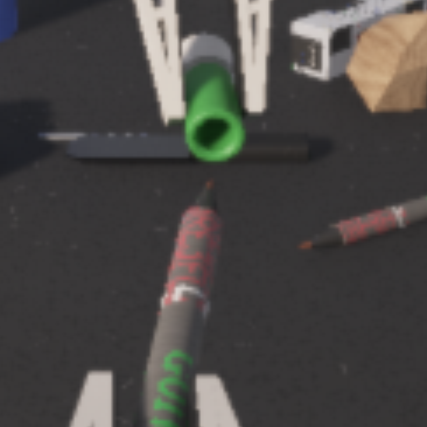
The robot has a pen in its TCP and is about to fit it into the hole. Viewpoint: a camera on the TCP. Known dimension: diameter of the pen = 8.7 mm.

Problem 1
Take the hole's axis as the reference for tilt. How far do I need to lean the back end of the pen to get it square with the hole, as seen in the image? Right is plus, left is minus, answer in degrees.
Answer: 11°

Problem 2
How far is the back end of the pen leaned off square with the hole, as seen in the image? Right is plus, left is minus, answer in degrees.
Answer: -11°

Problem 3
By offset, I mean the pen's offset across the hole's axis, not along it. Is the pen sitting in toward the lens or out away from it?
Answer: in

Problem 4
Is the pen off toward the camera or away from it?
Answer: toward
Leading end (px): [211, 181]
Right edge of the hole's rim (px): [234, 134]
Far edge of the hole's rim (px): [218, 153]
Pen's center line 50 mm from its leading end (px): [180, 328]
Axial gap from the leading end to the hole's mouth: 23.5 mm
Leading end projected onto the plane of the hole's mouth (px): [203, 132]
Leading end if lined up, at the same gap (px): [224, 186]
